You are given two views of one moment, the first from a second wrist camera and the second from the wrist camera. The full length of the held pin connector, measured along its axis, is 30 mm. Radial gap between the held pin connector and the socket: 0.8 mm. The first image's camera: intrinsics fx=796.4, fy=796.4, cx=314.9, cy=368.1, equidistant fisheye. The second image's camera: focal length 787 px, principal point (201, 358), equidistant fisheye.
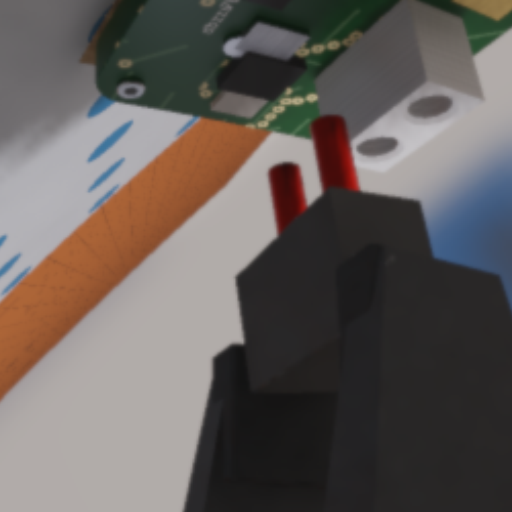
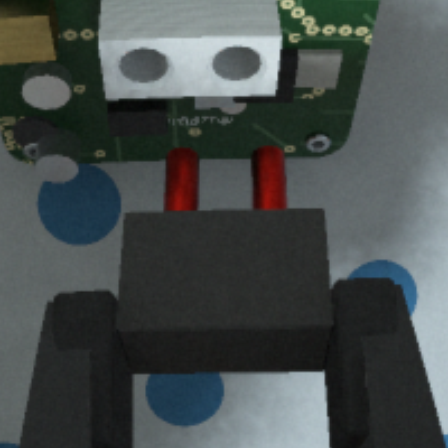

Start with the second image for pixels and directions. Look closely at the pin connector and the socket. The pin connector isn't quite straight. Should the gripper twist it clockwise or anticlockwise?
clockwise
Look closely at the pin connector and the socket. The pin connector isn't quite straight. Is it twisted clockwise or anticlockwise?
anticlockwise
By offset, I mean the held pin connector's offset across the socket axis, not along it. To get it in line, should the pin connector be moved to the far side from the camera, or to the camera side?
To the camera side, 14.5 mm.
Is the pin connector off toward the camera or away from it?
away
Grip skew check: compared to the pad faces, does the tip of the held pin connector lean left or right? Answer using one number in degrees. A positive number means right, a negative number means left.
2
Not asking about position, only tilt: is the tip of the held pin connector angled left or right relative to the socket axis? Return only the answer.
Right
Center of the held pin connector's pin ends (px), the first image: (305, 148)
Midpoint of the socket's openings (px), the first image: (403, 130)
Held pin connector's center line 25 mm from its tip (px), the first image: (336, 321)
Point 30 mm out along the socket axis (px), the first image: (443, 331)
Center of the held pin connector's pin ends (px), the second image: (225, 156)
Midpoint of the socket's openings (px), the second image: (190, 68)
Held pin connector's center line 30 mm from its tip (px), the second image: (225, 349)
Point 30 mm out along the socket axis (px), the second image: (197, 264)
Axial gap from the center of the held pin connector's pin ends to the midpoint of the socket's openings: 3.4 mm
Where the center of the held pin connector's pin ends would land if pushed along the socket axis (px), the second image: (224, 138)
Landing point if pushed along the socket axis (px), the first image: (301, 127)
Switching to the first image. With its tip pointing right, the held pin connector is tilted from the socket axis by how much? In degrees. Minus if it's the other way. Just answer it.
-2
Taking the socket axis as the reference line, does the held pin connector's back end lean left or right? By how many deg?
Right, 2 degrees
